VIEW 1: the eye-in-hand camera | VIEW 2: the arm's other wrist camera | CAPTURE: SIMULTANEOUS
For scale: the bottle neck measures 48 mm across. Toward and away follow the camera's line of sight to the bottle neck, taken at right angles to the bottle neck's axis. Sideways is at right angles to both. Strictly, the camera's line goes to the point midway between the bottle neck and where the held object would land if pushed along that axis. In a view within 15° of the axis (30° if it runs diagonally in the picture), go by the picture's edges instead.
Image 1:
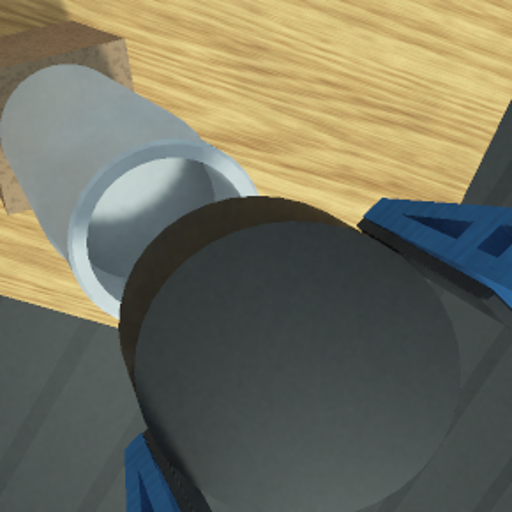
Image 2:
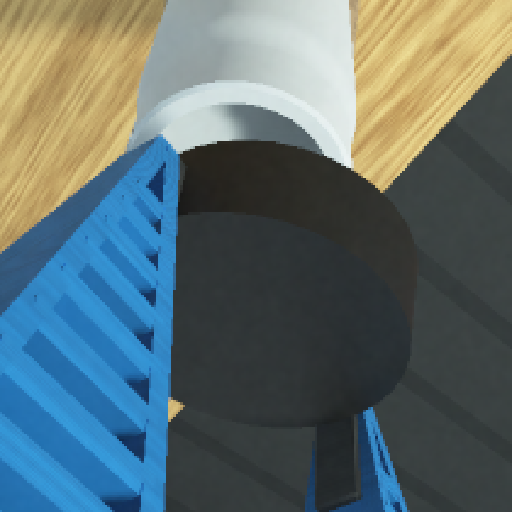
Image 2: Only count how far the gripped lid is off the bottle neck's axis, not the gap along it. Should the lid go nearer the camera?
No

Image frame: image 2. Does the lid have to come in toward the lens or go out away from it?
out

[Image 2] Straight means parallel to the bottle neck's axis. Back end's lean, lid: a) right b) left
b

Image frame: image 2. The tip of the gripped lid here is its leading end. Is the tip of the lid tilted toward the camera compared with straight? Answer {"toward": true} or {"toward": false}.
{"toward": true}

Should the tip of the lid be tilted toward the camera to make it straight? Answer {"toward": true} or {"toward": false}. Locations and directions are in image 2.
{"toward": false}

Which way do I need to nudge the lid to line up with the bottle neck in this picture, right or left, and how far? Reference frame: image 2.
Left, 7.5 mm

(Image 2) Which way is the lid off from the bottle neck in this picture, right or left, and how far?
Right, 7.5 mm
